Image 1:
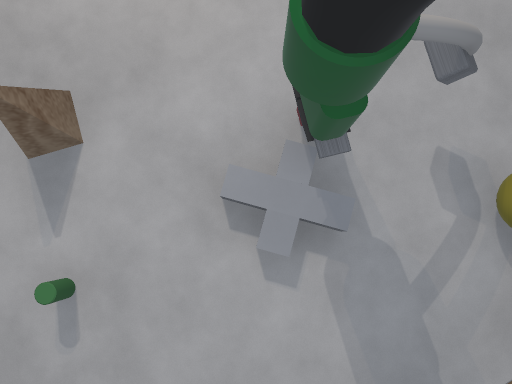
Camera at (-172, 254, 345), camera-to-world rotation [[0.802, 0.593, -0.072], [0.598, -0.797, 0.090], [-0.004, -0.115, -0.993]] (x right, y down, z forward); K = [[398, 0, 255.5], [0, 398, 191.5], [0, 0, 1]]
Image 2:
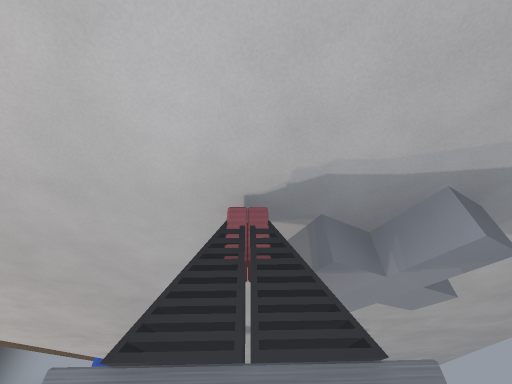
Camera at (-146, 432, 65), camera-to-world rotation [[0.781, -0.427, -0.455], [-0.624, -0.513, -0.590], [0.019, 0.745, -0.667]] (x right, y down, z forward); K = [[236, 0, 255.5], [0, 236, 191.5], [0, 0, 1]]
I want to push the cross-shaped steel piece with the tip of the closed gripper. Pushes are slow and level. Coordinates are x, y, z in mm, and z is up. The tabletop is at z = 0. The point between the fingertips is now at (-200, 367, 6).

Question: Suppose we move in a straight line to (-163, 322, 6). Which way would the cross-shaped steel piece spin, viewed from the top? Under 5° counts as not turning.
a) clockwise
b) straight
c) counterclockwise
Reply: a

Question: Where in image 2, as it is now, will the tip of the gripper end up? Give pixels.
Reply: (368, 233)

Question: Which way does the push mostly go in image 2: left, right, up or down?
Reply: right

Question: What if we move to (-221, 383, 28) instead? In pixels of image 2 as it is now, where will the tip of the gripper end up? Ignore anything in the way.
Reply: (176, 274)

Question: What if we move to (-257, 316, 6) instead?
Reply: (232, 286)

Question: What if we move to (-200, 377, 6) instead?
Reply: (233, 210)

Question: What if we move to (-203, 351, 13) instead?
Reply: (265, 251)

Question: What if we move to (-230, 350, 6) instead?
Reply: (226, 255)
